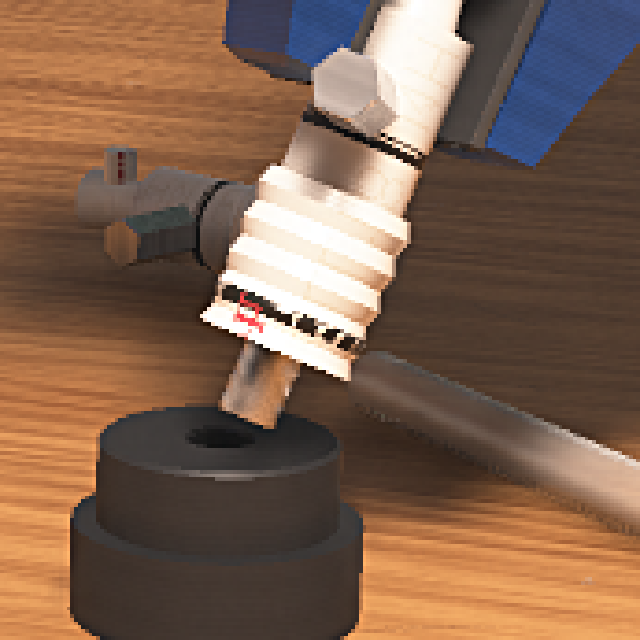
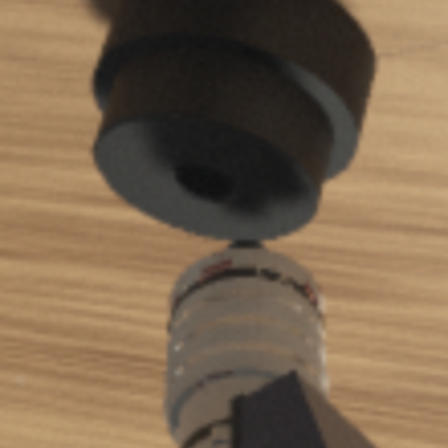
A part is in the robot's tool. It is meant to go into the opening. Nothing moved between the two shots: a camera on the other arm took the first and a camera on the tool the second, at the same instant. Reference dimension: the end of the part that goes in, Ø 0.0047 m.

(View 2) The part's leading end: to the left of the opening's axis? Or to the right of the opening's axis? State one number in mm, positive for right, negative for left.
5.2
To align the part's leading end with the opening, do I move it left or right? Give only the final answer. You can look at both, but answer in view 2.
Left
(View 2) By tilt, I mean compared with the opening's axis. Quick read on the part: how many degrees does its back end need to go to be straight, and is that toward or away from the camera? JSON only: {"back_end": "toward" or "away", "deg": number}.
{"back_end": "away", "deg": 23.6}
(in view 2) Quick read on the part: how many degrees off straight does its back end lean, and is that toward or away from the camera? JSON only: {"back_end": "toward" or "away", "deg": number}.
{"back_end": "toward", "deg": 23.6}
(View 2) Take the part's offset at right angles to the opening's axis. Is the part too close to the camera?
No.
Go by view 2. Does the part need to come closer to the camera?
Yes.
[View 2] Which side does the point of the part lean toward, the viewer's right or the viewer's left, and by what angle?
The viewer's left, 9.6°
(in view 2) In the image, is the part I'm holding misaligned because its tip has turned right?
No
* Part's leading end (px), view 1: (245, 418)
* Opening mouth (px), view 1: (220, 437)
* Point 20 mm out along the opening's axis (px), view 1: (228, 192)
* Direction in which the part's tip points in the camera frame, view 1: [-0.39, 0.92, 0.07]
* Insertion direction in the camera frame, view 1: [-0.04, 0.94, 0.33]
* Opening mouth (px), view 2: (203, 184)
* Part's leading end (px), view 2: (246, 259)
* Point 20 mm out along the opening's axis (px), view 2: (137, 400)
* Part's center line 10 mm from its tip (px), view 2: (246, 341)
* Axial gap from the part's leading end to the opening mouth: 3.5 mm
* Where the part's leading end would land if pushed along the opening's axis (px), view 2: (255, 224)
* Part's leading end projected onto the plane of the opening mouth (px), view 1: (244, 461)
